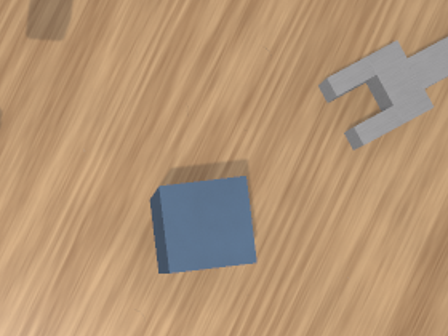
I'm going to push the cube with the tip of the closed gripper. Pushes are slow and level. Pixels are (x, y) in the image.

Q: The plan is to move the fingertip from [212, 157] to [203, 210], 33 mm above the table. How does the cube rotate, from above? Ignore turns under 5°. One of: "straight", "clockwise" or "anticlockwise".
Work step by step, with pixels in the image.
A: In the image, it goes mostly down.
The center of mass is at [199, 228].
The push's line passes through the center of mass.
Pushing down, through the center of mass, slides it with almost no turn.
Answer: straight
